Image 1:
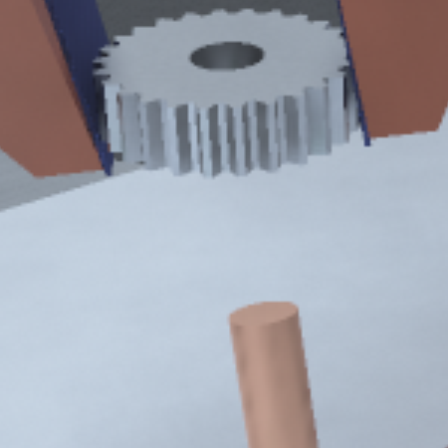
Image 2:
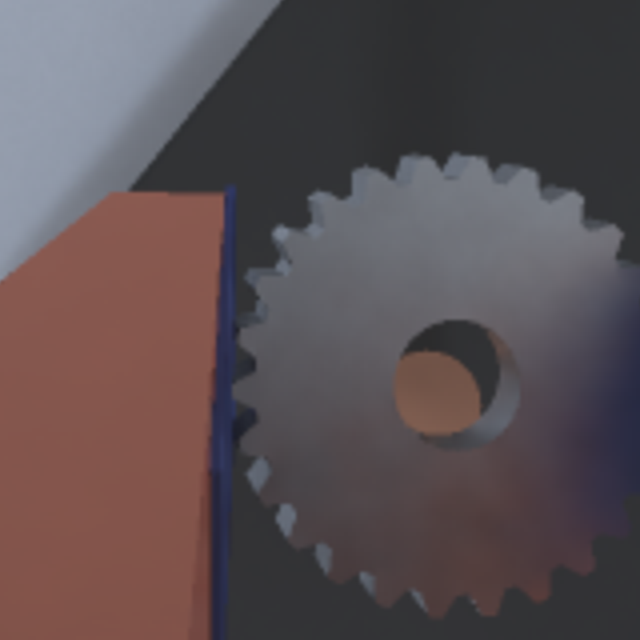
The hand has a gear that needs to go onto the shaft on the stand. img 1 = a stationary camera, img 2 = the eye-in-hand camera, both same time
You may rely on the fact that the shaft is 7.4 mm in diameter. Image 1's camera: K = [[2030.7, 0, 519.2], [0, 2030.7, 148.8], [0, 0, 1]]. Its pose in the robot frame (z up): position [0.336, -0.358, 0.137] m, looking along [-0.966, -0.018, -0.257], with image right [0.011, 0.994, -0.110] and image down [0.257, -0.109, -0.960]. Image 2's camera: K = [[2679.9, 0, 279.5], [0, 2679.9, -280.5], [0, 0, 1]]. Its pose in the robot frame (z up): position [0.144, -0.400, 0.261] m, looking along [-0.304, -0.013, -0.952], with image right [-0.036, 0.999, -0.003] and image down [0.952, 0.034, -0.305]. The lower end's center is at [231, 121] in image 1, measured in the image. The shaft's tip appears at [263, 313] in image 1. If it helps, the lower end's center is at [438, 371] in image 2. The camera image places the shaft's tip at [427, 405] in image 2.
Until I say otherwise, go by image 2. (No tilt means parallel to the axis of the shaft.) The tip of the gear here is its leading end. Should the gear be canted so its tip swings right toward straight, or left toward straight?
Right

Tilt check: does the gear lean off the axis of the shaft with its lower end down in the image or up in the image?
up

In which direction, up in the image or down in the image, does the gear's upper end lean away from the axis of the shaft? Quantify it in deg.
down, 10.1°

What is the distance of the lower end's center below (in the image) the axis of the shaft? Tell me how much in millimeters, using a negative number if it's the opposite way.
-0.8

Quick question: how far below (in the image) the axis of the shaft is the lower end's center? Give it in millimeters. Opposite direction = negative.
-0.8

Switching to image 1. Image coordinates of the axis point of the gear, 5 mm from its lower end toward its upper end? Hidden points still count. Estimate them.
[228, 77]

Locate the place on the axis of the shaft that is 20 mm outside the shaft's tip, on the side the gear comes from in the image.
[235, 131]

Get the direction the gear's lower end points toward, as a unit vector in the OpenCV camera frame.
[0.00, 0.91, 0.42]

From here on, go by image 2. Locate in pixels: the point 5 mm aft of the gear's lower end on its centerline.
[451, 380]

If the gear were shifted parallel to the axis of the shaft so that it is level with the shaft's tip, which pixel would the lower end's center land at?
[422, 393]

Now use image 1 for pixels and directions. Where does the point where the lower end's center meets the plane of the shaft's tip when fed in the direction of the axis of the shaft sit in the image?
[260, 311]

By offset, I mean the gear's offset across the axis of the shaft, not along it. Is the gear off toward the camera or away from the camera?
away from the camera

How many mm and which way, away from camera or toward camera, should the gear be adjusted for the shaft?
0.8 mm toward the camera.
